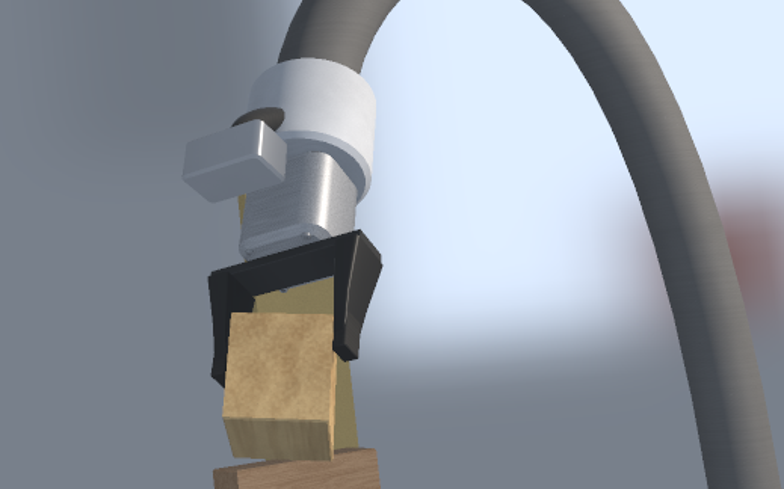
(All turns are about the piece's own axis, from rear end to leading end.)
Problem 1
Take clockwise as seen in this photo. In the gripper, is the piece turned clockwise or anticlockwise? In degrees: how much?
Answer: Clockwise, 27 degrees
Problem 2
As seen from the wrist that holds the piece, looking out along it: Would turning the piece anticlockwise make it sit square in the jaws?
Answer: No
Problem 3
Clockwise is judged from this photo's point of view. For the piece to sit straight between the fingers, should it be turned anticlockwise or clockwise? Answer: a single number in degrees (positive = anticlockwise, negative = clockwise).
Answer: 27
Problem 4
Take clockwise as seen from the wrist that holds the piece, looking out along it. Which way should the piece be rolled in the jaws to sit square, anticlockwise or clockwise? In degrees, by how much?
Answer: Clockwise, 27 degrees
